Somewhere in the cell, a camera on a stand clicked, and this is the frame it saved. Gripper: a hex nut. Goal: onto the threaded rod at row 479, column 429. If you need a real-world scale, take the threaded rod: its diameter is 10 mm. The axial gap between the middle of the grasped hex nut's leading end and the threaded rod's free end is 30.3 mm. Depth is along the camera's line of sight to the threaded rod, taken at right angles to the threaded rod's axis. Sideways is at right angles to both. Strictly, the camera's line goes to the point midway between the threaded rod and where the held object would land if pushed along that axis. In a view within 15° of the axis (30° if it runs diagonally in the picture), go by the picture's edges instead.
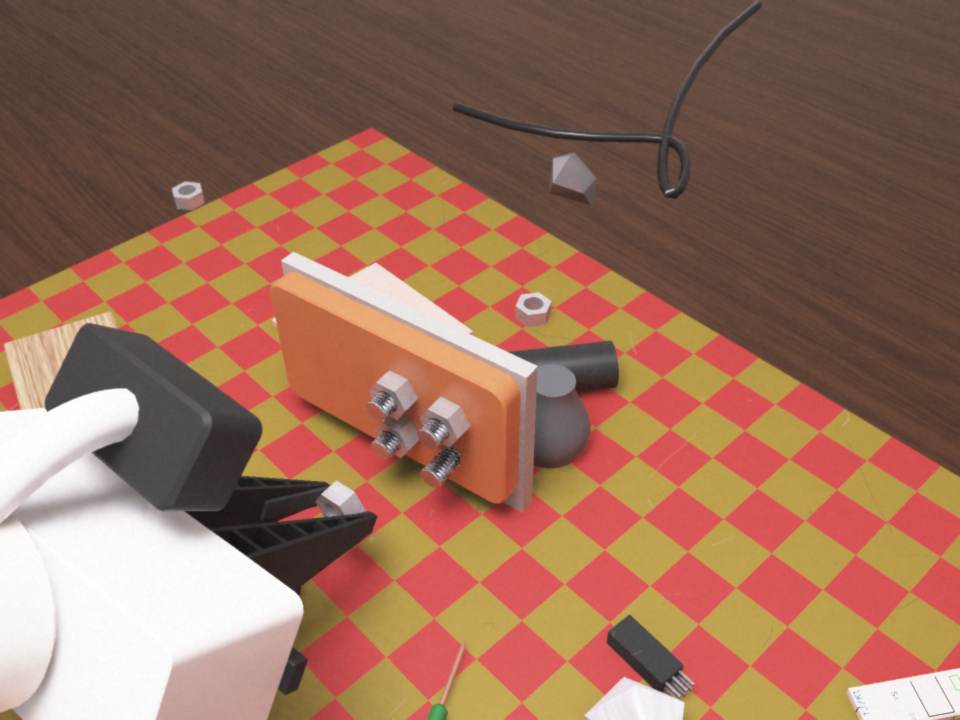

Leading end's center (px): (348, 499)
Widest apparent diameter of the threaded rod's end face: 24 px
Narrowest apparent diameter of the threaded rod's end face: 12 px
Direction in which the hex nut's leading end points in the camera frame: [0.61, -0.55, 0.57]
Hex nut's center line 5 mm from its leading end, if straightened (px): (339, 507)
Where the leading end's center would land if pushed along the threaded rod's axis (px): (398, 449)
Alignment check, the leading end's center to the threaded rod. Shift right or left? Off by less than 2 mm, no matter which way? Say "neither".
Right
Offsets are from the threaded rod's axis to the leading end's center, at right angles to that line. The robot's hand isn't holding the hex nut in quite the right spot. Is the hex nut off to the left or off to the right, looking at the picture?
It's off to the left.
